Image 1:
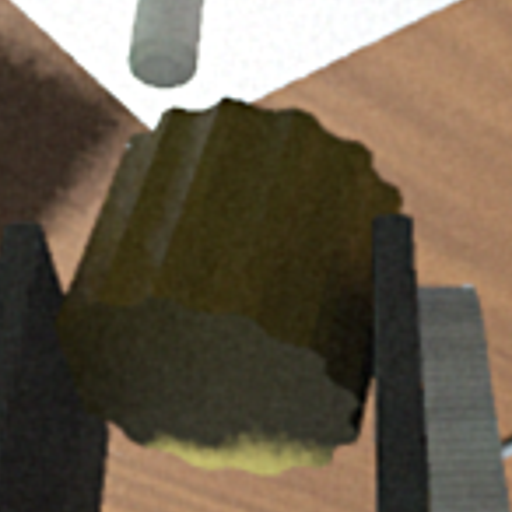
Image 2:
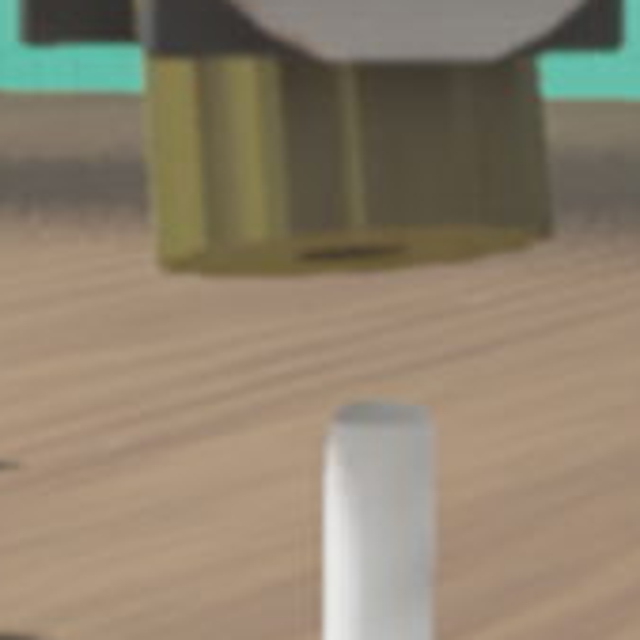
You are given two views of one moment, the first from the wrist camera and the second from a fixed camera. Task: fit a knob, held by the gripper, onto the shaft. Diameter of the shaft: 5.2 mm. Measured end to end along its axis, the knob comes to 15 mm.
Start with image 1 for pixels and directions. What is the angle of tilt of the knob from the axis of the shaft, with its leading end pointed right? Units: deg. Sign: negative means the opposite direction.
+11

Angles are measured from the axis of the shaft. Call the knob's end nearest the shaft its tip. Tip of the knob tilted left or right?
Right

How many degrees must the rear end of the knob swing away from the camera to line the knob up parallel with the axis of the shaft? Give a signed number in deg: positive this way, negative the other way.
-2

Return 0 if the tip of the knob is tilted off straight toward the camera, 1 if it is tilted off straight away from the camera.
0

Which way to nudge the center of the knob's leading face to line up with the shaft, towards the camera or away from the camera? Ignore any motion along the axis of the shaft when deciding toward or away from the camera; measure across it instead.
towards

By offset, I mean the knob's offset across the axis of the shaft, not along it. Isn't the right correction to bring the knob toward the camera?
Yes
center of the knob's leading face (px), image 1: (261, 199)
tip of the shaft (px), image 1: (161, 72)
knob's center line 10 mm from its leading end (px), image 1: (223, 322)
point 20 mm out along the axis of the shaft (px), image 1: (132, 312)
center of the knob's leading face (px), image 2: (353, 253)
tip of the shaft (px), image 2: (381, 404)
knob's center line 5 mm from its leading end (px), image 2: (345, 149)
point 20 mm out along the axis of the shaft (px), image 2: (382, 0)
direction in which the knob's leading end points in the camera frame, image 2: [0.07, 0.99, -0.09]
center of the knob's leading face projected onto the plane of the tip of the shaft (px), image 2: (352, 422)
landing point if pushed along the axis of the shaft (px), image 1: (265, 111)

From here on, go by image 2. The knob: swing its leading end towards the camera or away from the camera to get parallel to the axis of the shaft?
away
